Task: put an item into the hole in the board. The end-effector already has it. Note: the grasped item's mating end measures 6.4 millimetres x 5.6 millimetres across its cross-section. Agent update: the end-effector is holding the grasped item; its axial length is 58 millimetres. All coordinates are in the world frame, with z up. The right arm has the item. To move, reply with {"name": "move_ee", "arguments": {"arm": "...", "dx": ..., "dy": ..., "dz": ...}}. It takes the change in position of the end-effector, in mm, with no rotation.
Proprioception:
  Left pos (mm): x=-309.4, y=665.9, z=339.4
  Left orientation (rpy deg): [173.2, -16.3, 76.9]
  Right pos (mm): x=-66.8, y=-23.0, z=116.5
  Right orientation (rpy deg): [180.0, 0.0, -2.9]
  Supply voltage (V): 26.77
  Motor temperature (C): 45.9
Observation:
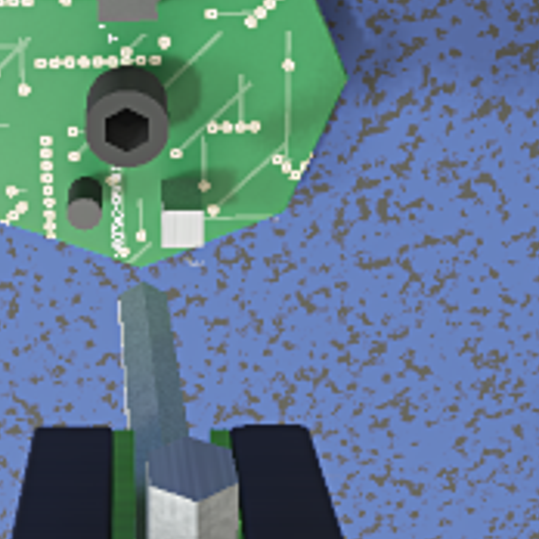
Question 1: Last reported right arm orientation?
[180.0, 0.0, -2.9]
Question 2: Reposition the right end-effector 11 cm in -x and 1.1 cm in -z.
{"name": "move_ee", "arguments": {"arm": "right", "dx": -110.0, "dy": 0.0, "dz": -11.0}}
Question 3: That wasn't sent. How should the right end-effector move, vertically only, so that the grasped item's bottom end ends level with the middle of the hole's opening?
{"name": "move_ee", "arguments": {"arm": "right", "dx": 0.0, "dy": 0.0, "dz": -22.6}}
